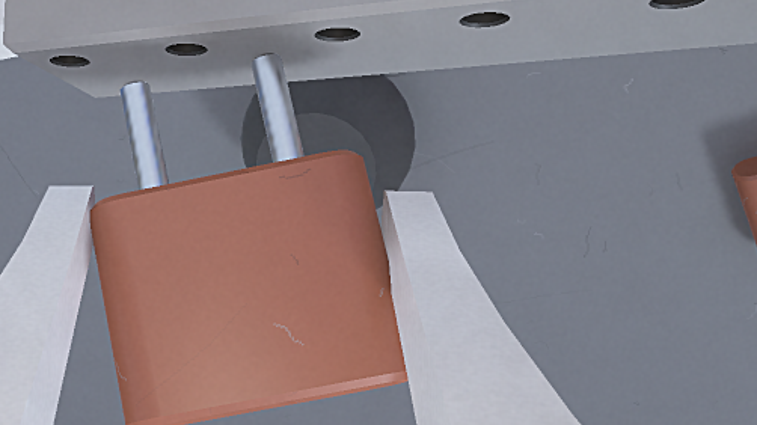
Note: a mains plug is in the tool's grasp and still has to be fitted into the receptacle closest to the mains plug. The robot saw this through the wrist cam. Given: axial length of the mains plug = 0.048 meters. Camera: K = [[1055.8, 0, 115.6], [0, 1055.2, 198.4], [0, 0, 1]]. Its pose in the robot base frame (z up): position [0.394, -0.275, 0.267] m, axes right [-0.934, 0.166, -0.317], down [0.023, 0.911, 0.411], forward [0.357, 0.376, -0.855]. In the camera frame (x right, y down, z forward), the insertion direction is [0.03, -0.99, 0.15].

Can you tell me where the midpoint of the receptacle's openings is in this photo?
(126, 55)
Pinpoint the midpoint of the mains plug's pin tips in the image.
(199, 71)
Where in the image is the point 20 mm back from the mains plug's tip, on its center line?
(227, 205)
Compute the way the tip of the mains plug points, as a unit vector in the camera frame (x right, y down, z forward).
[-0.18, -0.95, 0.26]
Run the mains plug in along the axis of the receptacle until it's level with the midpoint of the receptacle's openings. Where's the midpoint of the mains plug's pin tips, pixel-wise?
(199, 46)
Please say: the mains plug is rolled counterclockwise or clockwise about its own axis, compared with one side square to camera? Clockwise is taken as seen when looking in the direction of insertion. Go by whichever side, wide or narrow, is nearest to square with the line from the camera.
clockwise
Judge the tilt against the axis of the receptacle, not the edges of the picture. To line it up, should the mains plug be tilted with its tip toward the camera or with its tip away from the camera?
Tilt it 6° with its tip toward the camera.
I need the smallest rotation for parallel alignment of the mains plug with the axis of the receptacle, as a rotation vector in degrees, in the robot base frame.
[-2, 7, -11]
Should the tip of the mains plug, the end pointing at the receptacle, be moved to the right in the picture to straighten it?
Yes
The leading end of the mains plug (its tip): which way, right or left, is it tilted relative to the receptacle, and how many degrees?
Left, 12°
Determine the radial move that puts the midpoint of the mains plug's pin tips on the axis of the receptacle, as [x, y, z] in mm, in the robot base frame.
[11.9, 1.0, -1.5]
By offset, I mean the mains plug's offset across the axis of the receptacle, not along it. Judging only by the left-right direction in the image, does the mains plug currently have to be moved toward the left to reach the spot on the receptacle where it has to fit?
Yes
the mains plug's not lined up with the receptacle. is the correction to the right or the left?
to the left
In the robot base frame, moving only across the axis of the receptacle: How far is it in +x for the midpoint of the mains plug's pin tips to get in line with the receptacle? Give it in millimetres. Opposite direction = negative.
11.9
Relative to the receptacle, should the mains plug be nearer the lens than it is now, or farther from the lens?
Farther
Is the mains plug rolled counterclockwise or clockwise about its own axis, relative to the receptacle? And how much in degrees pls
19° clockwise
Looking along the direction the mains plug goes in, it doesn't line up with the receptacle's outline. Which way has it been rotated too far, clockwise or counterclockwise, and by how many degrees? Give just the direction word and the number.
clockwise 19
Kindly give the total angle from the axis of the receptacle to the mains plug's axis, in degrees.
14
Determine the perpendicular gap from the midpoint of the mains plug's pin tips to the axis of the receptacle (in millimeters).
12.0
